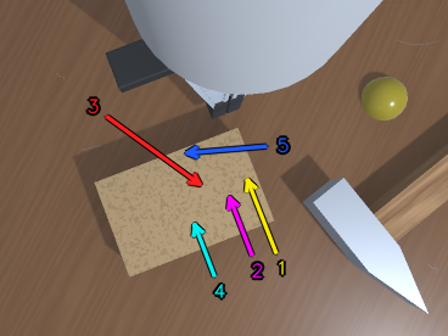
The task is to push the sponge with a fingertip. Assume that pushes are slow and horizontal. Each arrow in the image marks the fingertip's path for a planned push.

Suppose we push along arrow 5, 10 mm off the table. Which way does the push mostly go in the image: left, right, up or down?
left

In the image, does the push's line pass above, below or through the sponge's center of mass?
Above it

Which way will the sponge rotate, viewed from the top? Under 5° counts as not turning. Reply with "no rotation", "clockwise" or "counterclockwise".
counterclockwise
